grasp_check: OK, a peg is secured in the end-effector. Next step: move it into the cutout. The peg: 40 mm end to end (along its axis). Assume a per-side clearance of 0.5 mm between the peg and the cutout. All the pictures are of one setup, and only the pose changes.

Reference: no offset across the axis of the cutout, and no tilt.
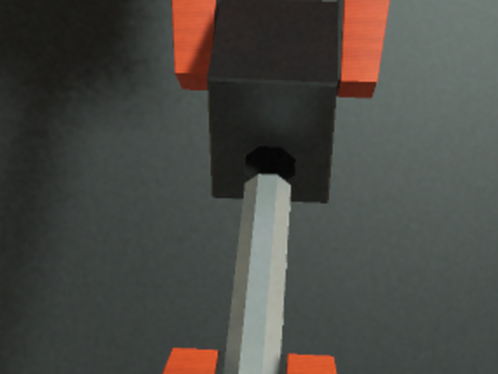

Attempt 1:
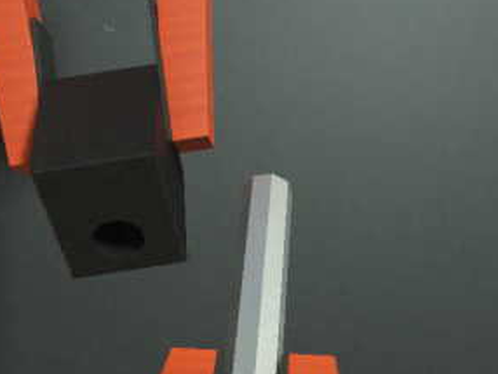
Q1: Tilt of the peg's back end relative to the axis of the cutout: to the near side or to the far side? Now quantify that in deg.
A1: 1° to the far side

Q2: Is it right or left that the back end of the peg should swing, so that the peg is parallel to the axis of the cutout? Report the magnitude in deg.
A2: 9° right

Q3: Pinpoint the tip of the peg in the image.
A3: (267, 191)

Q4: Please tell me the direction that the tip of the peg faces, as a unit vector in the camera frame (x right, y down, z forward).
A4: [0.05, -0.67, 0.74]

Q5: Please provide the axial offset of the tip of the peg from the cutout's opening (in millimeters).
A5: 1.3
